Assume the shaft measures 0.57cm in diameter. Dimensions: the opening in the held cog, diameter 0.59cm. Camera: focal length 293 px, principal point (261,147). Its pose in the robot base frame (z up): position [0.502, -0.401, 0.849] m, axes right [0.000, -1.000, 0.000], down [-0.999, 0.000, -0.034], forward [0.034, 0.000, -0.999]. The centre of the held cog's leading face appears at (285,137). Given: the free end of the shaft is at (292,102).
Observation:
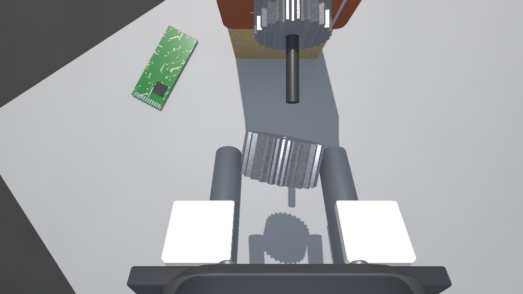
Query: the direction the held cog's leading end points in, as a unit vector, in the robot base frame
[0.97, -0.18, 0.13]

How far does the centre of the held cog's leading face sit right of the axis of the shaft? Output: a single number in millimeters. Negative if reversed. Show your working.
Leading end at (285,137), shaft at (292,102)
Gap along the axis ≈ 15.3 mm
Pushed straight on, it lands at (285,101)
Its miss has a component of 7.6 px left
Scale that way ≈ 2.34 px/mm
Offset = 7.6 / 2.34 = 3.2 mm
Final answer: -3.2

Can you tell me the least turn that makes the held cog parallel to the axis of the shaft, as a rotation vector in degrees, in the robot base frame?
[0, 8, 10]

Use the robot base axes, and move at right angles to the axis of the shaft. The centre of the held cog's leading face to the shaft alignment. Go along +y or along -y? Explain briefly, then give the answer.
Move right ≈ 3.2 mm, along [0.00, -1.00, 0.09]
Move farther from the camera ≈ 2.7 mm, along [0.00, -0.09, -1.00]
y: 3.2 × -1.0 + 2.7 × -0.09 = -3.4 mm
Final answer: -y

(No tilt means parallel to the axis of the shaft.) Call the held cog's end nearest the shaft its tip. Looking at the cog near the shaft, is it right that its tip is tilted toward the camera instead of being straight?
Yes
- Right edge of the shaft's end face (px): (299,102)
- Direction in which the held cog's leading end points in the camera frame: [0.18, -0.98, -0.10]
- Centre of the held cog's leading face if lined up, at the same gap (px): (292,137)
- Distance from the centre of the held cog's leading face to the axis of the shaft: 4.3 mm
